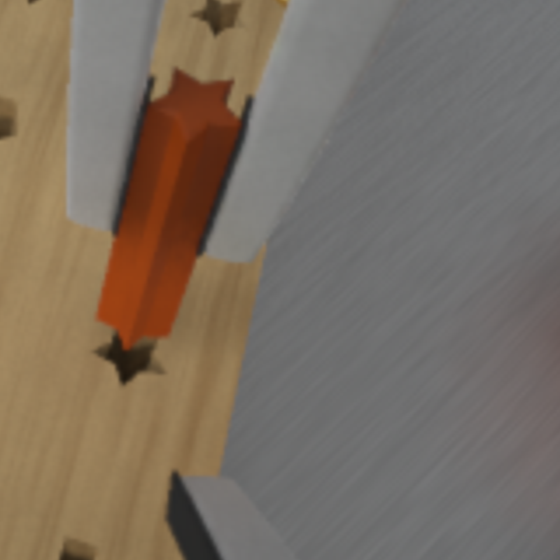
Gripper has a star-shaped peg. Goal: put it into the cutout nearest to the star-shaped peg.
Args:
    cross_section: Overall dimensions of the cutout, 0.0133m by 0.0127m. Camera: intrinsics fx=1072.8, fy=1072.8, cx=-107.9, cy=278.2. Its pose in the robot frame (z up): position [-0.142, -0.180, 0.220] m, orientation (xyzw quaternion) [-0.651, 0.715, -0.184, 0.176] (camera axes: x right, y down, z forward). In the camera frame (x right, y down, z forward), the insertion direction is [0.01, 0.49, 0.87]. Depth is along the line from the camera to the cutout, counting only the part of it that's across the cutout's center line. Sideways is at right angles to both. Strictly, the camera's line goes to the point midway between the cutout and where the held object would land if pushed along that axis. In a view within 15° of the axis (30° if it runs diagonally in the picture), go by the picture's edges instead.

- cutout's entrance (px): (131, 352)
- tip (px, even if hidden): (133, 320)
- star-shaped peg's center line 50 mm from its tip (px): (187, 133)
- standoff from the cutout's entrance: 5.6 mm
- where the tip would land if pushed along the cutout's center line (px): (127, 335)
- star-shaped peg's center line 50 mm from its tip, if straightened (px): (205, 141)
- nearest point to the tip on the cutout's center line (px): (137, 337)
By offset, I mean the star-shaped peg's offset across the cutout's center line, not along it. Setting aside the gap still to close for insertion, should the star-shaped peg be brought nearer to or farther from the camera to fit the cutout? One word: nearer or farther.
nearer
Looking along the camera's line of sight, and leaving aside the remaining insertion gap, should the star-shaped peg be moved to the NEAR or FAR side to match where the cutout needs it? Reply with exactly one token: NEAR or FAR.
NEAR
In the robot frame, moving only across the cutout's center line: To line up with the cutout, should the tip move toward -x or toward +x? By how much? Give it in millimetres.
-x, 3.3 mm
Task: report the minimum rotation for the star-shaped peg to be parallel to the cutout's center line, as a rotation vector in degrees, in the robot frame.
[2, -2, 0]
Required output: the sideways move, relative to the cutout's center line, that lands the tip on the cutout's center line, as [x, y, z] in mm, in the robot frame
[-3.3, 0.0, 0.0]
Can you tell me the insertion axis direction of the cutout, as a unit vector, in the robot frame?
[0.00, 0.00, -1.00]
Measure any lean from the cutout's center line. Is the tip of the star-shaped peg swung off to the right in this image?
Yes.
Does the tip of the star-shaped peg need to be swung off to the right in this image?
No.
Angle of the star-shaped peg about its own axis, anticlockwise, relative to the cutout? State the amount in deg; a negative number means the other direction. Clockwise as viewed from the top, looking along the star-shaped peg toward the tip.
0
